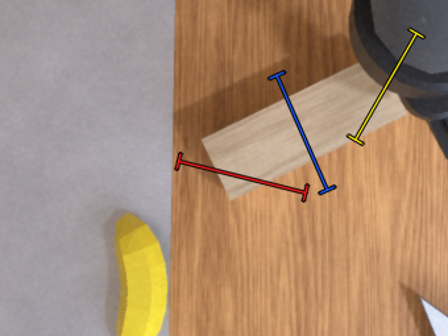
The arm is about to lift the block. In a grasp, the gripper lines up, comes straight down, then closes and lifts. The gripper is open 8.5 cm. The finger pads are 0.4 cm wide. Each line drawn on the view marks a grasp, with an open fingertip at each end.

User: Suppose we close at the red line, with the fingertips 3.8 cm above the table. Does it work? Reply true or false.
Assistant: false
